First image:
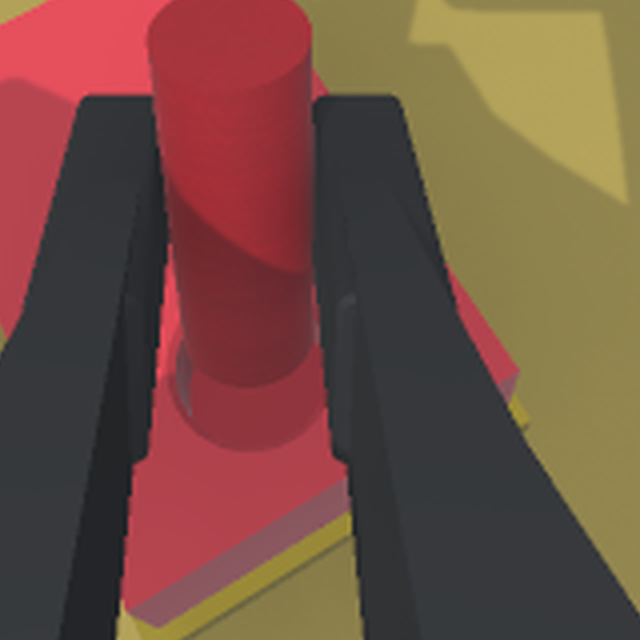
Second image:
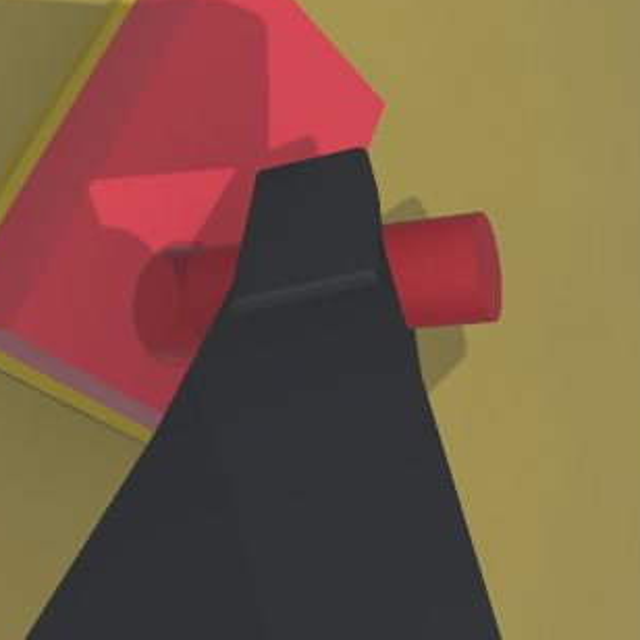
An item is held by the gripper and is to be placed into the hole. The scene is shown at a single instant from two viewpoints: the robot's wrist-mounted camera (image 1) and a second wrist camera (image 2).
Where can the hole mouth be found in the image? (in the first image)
(251, 362)
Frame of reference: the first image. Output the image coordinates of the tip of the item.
(248, 329)
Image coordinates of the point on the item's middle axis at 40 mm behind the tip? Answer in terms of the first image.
(229, 44)
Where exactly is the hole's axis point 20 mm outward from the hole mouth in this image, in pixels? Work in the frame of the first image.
(229, 303)
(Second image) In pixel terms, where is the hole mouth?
(184, 303)
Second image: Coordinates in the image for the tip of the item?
(211, 294)
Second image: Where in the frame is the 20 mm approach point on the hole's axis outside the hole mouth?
(281, 311)
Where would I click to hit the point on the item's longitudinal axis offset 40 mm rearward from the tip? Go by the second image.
(479, 267)
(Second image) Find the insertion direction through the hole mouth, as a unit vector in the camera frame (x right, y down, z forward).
[-0.76, 0.07, 0.65]
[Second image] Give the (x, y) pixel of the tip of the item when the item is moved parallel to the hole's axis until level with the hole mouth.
(196, 293)
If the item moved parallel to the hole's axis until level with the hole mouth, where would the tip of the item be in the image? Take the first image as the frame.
(251, 339)
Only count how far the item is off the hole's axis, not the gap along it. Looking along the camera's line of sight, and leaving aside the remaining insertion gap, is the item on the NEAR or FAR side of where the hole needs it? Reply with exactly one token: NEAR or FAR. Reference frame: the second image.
FAR
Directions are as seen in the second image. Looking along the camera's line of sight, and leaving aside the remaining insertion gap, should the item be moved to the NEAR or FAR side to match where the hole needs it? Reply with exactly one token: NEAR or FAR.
NEAR
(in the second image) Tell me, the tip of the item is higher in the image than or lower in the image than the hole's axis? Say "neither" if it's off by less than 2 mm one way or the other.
neither
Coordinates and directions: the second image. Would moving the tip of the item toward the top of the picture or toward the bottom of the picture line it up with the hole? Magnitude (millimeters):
Down, 1.5 mm
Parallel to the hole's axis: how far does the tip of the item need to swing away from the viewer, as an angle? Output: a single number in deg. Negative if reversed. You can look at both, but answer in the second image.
+17
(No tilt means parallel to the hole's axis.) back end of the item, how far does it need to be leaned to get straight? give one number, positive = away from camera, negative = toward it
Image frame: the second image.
-17°
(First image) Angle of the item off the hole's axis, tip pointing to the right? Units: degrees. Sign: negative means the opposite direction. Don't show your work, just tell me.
-9
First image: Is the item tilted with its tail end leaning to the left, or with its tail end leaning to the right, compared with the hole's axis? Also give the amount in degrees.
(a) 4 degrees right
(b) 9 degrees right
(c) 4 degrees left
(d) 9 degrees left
b
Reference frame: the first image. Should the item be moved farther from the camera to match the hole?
No
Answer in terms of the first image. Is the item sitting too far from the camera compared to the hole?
Yes
